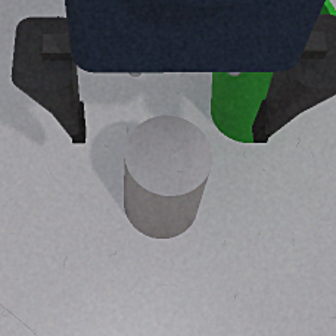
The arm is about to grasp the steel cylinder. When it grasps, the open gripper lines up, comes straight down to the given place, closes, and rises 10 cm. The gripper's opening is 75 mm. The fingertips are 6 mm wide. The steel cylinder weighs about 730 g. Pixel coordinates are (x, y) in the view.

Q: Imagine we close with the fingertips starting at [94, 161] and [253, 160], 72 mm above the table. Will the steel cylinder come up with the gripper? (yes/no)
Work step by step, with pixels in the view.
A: Way in: clear.
Between the pads: nothing. They close 6 mm short of it.
Answer: no
